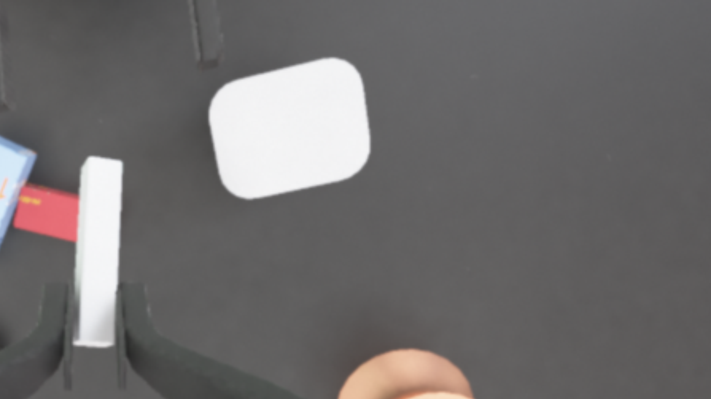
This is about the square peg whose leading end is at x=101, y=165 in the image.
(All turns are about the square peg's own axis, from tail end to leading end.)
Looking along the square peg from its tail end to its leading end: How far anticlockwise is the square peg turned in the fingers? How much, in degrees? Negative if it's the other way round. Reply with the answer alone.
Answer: -14.8
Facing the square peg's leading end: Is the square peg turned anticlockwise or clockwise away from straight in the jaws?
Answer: anticlockwise
